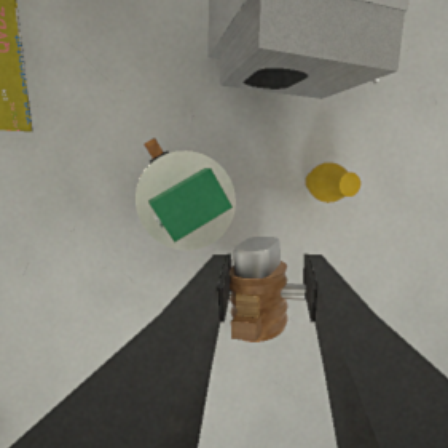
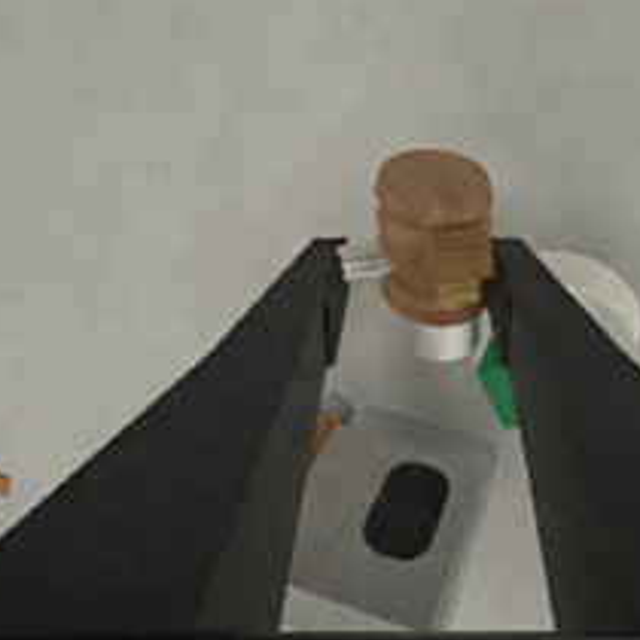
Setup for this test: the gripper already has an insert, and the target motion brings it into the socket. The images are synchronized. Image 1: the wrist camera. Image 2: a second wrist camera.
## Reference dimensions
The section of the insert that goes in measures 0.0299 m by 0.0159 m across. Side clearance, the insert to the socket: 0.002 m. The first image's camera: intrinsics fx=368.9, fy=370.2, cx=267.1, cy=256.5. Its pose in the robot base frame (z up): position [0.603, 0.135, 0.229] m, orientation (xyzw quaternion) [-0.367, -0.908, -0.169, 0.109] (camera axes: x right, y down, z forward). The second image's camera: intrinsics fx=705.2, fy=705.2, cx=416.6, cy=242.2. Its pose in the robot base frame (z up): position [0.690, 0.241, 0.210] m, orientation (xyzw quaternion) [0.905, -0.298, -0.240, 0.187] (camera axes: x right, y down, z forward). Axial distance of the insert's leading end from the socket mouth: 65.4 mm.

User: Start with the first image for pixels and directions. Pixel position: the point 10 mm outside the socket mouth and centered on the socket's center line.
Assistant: [272, 107]
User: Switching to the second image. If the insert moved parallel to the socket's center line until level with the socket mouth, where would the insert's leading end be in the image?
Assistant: [420, 501]
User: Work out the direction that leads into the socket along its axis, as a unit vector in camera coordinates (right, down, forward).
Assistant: [-0.05, 0.85, 0.52]
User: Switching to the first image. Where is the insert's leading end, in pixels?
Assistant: [257, 243]
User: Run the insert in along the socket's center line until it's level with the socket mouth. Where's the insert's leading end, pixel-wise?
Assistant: [265, 80]
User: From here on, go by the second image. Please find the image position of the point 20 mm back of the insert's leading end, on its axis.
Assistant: [434, 253]
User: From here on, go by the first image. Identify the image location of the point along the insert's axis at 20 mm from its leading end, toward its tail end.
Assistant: [258, 286]
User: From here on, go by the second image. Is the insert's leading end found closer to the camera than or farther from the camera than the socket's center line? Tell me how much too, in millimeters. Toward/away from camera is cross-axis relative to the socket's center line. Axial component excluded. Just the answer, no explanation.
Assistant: 3 mm farther
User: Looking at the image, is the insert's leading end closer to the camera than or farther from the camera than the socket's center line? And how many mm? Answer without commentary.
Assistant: 3 mm farther
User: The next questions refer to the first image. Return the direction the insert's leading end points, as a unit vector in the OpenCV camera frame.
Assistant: [-0.03, -0.97, -0.25]
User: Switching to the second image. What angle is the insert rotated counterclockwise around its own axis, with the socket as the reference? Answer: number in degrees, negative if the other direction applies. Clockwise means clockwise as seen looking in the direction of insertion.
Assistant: 33.8
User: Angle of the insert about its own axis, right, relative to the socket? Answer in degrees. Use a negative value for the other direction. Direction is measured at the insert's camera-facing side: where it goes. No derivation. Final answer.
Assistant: 33.8
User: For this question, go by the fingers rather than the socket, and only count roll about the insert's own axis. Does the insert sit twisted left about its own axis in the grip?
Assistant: no
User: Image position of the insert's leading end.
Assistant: [435, 324]
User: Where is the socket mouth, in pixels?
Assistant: [408, 507]
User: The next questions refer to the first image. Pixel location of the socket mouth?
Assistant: [274, 79]
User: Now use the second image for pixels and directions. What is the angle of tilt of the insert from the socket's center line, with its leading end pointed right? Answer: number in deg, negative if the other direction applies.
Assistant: 4.6
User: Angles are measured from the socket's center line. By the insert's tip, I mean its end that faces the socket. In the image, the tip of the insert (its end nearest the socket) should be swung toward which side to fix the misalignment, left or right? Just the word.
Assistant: left
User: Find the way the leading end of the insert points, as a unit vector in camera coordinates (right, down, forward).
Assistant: [0.03, 0.87, 0.50]
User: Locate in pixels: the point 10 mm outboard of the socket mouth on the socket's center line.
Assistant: [409, 484]
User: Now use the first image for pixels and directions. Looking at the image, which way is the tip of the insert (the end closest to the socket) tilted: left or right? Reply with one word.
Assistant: left
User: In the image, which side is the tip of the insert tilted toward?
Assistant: Left
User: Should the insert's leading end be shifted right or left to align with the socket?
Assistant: right
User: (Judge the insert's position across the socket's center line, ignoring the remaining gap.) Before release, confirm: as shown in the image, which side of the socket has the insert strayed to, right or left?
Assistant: Left
